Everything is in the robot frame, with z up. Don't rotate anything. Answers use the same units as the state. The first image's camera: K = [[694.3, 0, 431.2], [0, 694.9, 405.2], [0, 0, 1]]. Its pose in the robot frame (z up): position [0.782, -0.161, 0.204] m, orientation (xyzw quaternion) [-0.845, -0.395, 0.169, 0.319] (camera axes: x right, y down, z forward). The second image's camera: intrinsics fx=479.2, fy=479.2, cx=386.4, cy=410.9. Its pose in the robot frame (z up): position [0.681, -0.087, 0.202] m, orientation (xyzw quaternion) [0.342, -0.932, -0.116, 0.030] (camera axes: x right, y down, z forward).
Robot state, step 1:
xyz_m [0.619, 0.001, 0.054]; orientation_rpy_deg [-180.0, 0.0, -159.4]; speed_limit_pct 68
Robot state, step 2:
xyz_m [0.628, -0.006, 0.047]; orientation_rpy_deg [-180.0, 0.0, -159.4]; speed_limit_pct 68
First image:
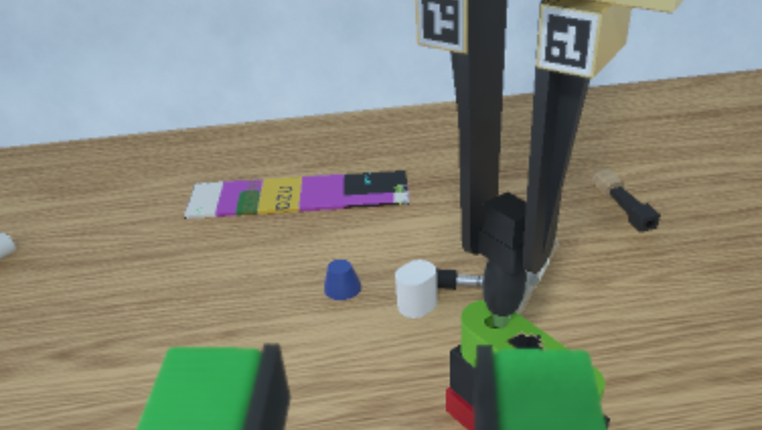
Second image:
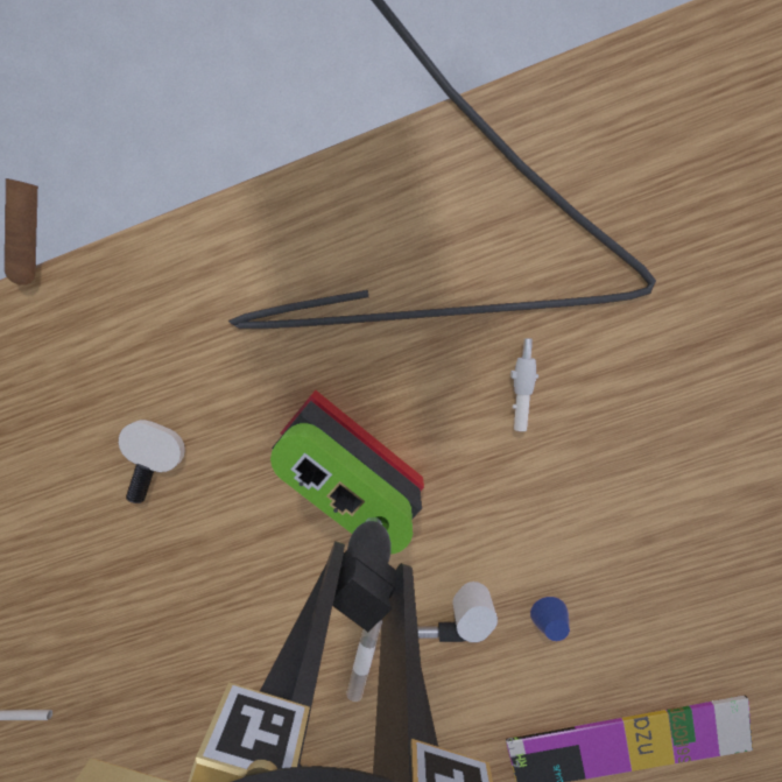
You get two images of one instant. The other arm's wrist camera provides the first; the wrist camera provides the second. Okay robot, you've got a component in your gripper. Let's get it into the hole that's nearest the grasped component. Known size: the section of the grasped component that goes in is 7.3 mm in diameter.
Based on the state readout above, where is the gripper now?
[0.628, -0.006, 0.047]
